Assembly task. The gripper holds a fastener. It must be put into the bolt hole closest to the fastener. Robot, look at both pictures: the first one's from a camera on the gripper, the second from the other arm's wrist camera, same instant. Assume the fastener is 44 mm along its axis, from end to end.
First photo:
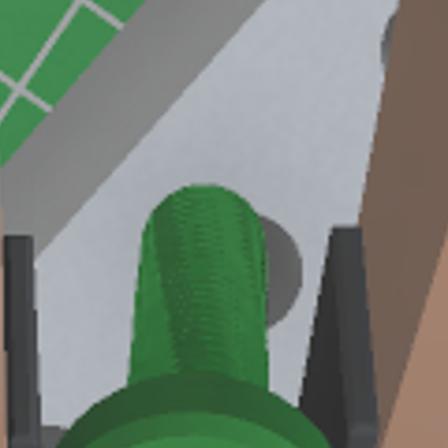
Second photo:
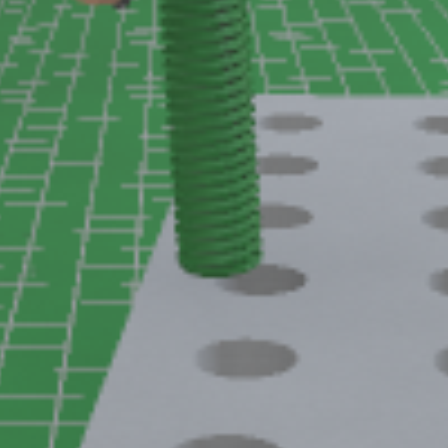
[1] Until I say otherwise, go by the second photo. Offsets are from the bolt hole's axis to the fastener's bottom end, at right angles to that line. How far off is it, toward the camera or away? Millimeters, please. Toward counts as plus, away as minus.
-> -0.8 mm
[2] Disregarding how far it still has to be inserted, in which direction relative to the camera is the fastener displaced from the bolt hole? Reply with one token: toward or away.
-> away
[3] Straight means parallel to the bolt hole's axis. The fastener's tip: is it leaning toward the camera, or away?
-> away
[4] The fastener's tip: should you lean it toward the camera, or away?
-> toward
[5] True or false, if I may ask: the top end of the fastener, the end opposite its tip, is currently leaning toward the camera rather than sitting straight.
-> True
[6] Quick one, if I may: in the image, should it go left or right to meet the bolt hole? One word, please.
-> right
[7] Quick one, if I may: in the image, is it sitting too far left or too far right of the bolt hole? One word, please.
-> left
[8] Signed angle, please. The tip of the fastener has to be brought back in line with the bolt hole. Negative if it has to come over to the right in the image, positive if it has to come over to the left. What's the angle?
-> 2.8°
